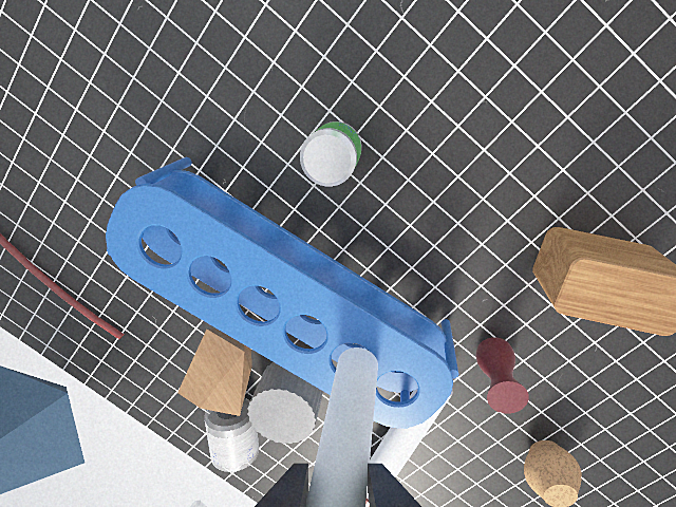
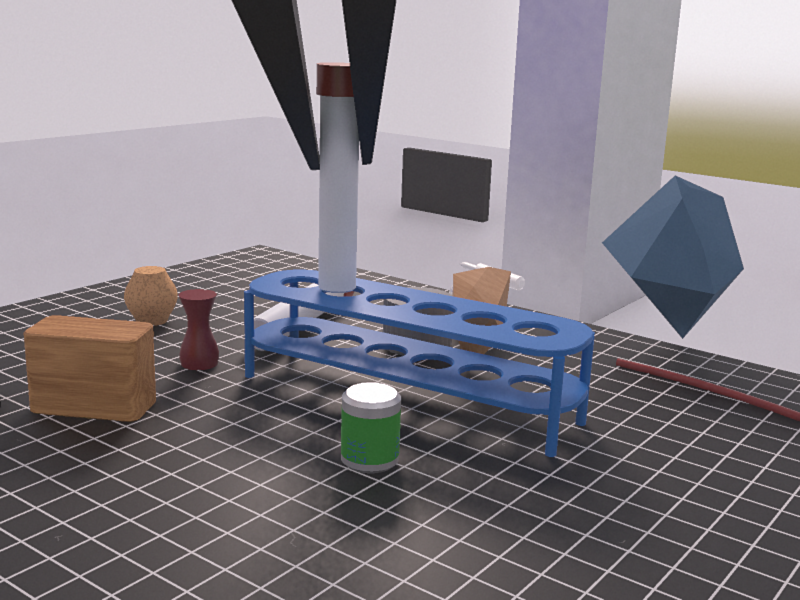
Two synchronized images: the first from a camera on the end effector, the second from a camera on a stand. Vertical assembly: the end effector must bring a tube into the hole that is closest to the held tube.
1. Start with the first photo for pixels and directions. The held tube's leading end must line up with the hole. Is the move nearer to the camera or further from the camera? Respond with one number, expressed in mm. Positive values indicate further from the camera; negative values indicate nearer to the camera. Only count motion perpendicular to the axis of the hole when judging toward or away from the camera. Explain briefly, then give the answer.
The first photo: tip at [358, 363], hole at [351, 362]
The second photo: tip at [337, 288], hole at [343, 290]
Let g be the gap along the axis, d the offset away from the first photo's camera, and s the offset to the right in the first photo
s ≈ 3.1 mm
In the first photo it looks -0.1 mm out along the axis: 0.6 g + 0.8 d - 0.01 s = -0.1
In the second photo it looks 1.0 mm out along the axis: 0.96 g + 0.28 d + 0.04 s = 1.0
Solving: g = 1.2 mm, d = -1.0 mm
Answer: 1.0
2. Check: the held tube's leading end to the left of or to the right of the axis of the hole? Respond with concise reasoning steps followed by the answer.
Tip at [358, 363], hole at [351, 362]
Gap along the axis ≈ 1.2 mm
Pushed straight in, it lands at [358, 361]
Its miss has a component of 6.7 px to the right
Scale that way ≈ 2.13 px/mm
Offset = 6.7 / 2.13 = 3.1 mm
Answer: Right
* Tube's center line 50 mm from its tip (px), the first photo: [345, 445]
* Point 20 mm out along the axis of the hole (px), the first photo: [346, 390]
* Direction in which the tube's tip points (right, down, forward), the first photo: [0.14, -0.39, 0.91]
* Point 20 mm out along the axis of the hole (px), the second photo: [344, 251]
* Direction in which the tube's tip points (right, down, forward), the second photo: [-0.03, 0.96, 0.29]
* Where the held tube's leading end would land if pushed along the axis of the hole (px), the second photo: [337, 290]
